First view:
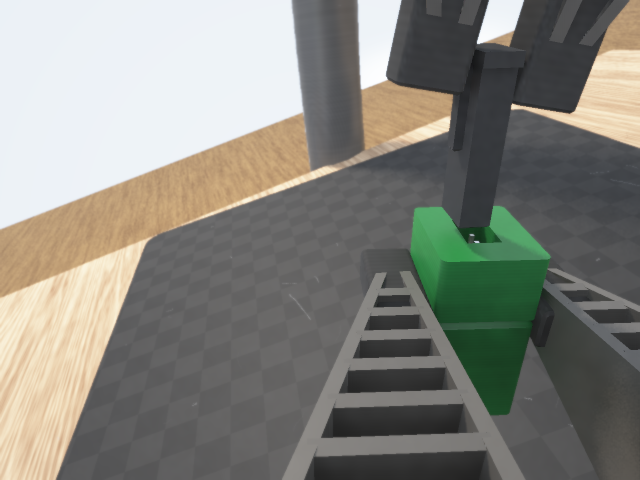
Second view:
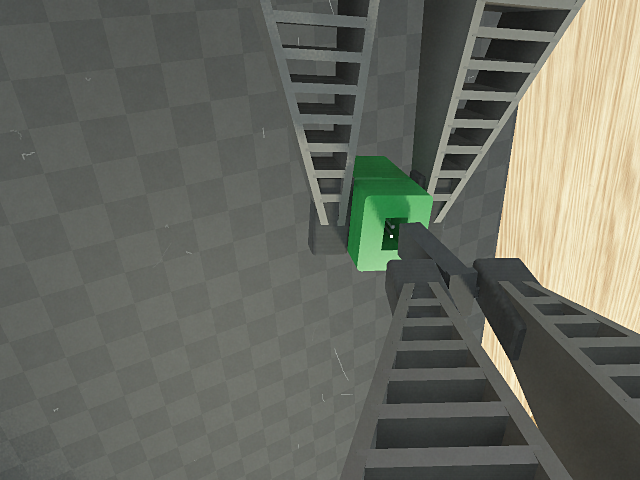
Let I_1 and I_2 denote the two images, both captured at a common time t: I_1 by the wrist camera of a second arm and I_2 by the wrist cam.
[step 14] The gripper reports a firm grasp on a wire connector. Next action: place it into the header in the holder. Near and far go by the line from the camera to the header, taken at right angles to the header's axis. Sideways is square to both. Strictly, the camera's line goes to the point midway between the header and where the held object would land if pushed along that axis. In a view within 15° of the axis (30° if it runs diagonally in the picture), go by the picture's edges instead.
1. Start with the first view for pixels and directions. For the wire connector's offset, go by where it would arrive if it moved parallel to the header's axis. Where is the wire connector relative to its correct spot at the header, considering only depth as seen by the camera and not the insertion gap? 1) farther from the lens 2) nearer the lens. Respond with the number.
2
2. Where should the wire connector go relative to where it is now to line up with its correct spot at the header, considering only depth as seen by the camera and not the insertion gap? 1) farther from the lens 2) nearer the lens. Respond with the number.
1
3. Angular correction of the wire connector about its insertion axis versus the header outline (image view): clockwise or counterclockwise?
clockwise
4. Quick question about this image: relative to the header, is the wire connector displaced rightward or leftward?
It's displaced leftward.
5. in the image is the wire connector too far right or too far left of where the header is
too far left
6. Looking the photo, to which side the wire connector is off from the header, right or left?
Left
